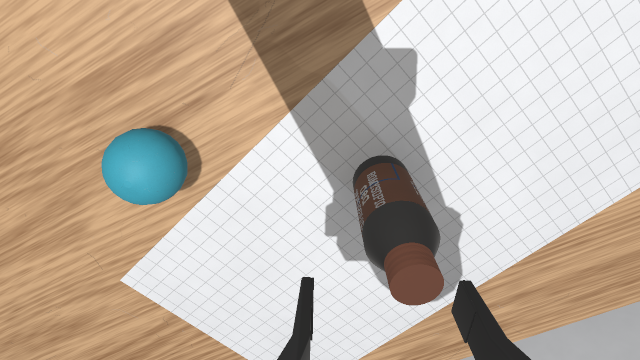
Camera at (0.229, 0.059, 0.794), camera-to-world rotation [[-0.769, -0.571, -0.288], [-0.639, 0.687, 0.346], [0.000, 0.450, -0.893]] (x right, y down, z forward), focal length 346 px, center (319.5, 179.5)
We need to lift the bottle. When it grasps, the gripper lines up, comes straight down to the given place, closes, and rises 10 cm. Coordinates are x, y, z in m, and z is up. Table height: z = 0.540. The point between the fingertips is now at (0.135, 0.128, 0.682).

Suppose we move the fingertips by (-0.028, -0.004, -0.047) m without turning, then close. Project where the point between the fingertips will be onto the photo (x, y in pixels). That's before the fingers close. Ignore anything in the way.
(409, 253)

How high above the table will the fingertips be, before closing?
0.095 m

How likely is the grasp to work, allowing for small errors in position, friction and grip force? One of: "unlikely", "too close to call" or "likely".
likely

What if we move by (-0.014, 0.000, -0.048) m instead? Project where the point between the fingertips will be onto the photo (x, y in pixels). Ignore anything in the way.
(388, 243)

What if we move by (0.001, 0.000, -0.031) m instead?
(372, 248)

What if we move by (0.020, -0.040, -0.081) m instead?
(385, 137)

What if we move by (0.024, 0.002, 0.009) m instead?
(340, 285)

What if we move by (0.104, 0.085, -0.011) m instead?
(90, 275)

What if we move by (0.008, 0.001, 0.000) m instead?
(369, 287)
